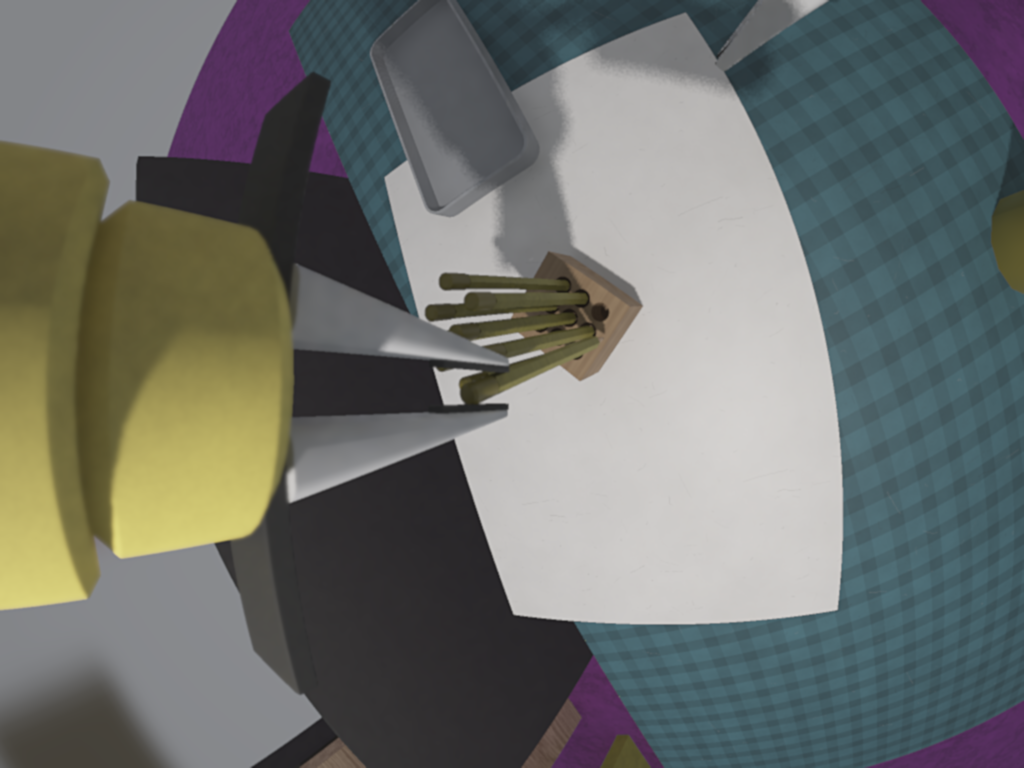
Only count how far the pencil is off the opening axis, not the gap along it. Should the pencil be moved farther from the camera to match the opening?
Yes

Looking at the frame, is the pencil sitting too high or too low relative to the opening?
Too low

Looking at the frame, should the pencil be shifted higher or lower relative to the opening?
Higher

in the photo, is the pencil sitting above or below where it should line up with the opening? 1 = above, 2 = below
2

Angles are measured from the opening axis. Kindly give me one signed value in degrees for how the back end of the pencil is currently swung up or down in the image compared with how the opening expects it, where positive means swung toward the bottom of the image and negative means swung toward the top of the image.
+2°

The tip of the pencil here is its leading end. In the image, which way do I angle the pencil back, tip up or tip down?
Tip down
